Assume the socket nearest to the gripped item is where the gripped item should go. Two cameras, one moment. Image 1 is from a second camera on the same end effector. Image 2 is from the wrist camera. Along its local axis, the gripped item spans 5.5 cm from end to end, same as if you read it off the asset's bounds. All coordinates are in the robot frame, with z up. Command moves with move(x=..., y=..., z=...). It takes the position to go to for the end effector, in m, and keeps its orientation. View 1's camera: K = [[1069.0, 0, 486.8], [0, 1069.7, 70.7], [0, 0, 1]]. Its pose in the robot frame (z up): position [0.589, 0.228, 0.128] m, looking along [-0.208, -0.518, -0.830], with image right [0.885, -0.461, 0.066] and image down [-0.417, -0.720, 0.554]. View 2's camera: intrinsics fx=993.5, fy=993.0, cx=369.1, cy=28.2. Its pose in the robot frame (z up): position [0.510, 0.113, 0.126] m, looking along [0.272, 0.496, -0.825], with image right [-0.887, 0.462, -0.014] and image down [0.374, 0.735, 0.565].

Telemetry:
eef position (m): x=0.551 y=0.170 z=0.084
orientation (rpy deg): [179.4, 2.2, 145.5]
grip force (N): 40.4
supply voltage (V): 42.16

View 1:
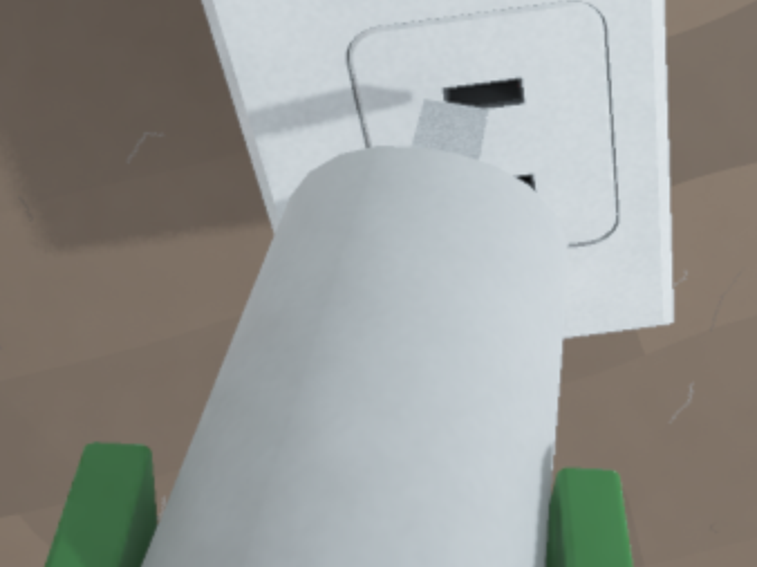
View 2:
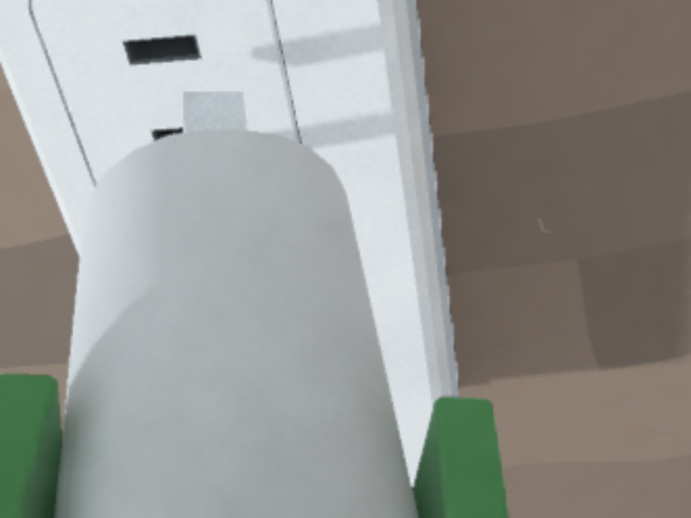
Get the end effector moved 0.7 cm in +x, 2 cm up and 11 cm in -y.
move(x=0.558, y=0.060, z=0.104)
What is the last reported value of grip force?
40.4 N
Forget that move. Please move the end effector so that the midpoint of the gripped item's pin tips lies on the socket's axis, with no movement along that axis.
move(x=0.554, y=0.166, z=0.084)
